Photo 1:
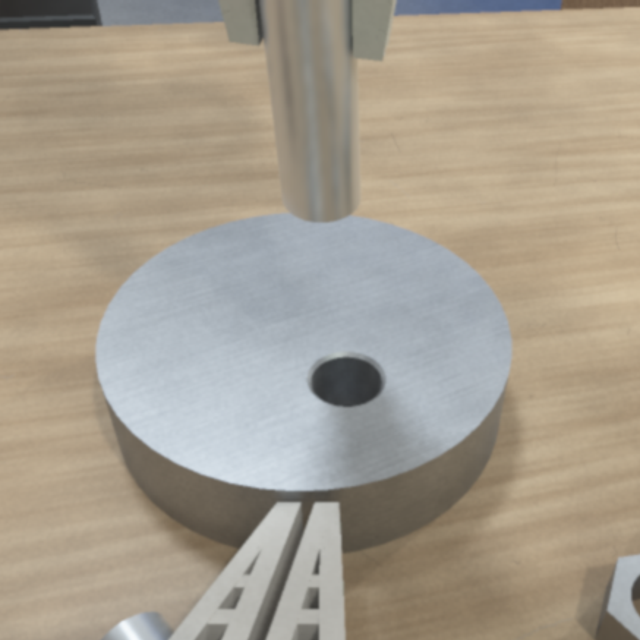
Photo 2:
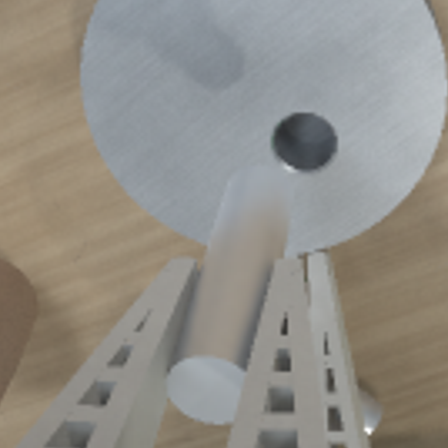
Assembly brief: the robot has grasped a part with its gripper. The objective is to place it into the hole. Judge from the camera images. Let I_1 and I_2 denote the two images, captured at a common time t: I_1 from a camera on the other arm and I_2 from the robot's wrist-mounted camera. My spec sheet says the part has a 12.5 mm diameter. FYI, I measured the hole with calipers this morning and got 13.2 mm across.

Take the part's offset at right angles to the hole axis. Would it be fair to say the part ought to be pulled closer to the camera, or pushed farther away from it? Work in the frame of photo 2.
pushed
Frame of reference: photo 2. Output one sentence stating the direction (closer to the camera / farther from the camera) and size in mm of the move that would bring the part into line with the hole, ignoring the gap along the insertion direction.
Move it 2.6 mm farther from the camera.
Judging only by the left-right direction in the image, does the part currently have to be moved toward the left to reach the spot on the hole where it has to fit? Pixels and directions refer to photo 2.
No
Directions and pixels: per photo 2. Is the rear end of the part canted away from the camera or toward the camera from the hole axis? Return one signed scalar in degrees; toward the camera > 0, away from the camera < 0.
-6
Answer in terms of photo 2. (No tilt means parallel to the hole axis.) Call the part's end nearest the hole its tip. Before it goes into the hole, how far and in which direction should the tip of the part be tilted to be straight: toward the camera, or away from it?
6° away from the camera
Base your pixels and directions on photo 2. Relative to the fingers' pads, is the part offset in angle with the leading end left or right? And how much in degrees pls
Right, 1 deg
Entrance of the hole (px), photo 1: (346, 378)
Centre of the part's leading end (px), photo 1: (321, 196)
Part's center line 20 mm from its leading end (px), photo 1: (313, 82)
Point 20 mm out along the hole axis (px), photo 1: (346, 295)
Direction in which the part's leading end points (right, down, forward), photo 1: [-0.07, 0.59, 0.80]
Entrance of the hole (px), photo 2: (304, 143)
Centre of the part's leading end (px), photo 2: (260, 195)
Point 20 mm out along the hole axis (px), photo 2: (295, 180)
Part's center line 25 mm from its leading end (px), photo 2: (239, 275)
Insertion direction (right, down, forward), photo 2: [0.00, -0.39, 0.92]
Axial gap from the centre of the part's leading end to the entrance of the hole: 3.60 cm
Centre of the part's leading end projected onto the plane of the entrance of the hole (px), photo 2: (282, 126)
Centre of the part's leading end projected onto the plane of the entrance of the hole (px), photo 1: (326, 360)
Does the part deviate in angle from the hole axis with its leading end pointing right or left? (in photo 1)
Right
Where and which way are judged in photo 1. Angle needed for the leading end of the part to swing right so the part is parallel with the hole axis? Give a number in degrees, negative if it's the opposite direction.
-2
